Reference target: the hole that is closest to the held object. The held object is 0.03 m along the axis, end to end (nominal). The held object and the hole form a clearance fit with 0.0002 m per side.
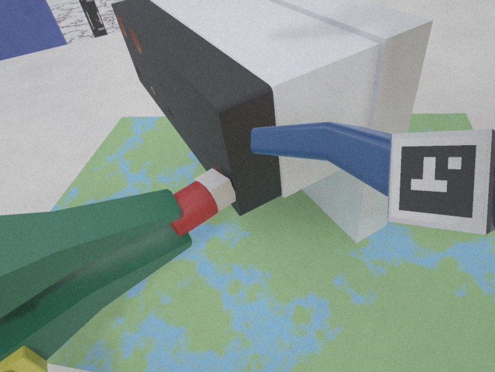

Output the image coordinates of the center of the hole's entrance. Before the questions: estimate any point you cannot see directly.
(223, 182)

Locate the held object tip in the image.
(225, 184)

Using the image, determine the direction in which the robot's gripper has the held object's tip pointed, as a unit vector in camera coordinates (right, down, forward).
[0.80, -0.51, 0.32]

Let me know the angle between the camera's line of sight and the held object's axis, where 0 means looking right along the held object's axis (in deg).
74

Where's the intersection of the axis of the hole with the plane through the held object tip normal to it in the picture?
(221, 183)

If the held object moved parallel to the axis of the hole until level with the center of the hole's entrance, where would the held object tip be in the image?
(227, 183)

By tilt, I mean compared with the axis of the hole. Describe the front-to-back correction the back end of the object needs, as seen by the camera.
Leaning away from the camera

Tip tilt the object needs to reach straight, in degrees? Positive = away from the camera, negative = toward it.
-4°

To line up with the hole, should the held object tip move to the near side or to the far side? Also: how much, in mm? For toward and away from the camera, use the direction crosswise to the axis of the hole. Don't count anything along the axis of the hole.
Unclear from this view: somewhere between 2.0 mm to the far side and 12.0 mm to the far side. I'd look again from closer, or from another side.

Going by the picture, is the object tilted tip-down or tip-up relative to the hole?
tip-up

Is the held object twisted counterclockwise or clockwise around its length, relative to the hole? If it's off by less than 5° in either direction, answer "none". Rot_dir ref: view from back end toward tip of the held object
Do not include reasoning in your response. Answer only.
counterclockwise

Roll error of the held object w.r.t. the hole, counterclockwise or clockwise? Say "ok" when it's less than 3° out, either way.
counterclockwise

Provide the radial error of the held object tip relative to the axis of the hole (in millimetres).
7.5
